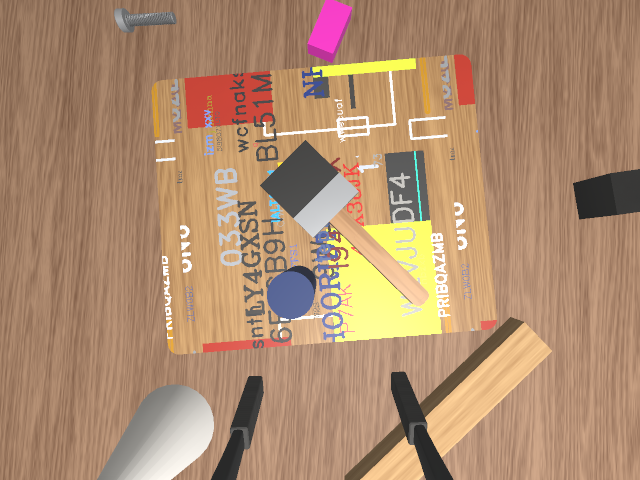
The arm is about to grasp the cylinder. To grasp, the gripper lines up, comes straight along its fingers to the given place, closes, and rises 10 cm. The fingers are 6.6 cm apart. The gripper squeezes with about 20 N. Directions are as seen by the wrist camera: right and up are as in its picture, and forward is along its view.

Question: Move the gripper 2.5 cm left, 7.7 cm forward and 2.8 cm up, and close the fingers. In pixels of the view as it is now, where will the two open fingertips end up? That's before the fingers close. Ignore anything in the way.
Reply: [250, 300] and [335, 297]

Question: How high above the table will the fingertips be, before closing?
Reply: 5.8 cm

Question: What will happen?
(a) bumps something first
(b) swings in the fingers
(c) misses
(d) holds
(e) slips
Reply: d
